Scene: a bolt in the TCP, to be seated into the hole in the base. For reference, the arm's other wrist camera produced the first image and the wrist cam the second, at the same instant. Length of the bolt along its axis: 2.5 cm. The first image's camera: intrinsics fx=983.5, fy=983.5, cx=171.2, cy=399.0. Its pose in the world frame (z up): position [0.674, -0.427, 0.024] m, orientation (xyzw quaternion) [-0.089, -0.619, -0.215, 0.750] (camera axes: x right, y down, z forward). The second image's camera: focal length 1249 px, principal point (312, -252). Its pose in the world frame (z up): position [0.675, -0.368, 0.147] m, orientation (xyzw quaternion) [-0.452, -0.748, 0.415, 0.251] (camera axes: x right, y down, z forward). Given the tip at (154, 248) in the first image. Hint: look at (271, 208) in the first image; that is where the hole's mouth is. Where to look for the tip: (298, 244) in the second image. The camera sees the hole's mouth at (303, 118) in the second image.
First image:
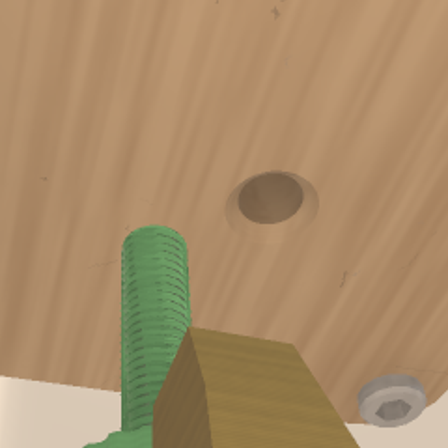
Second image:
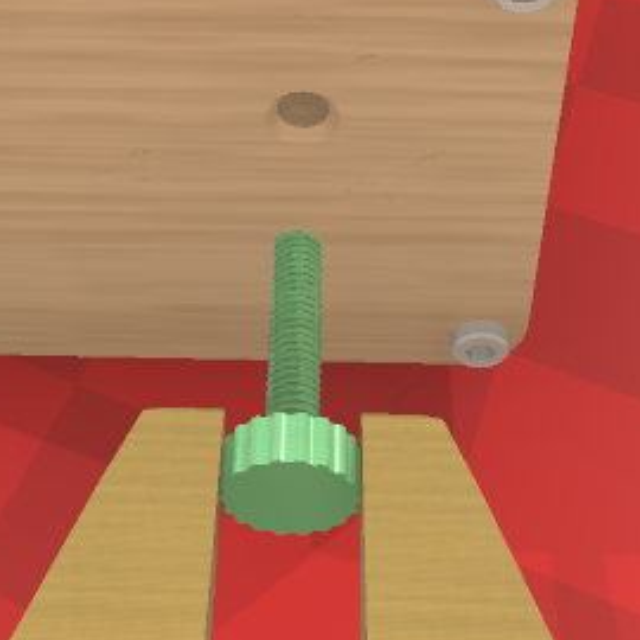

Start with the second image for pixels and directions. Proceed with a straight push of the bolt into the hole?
Not yet. Move the bolt 10.2 mm toward the viewer. Then guide it straight in.
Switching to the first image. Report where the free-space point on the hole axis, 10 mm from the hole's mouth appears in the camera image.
(284, 296)
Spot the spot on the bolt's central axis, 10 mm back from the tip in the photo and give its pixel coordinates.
(156, 349)
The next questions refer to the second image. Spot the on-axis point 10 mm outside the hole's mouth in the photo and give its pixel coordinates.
(300, 199)
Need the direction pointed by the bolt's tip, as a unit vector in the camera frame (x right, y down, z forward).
[0.02, -0.53, 0.85]
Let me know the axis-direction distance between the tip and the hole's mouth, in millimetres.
7.4 mm
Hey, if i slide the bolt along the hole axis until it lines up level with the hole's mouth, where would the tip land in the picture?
(300, 184)
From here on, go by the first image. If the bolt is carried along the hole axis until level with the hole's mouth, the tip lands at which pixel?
(152, 183)
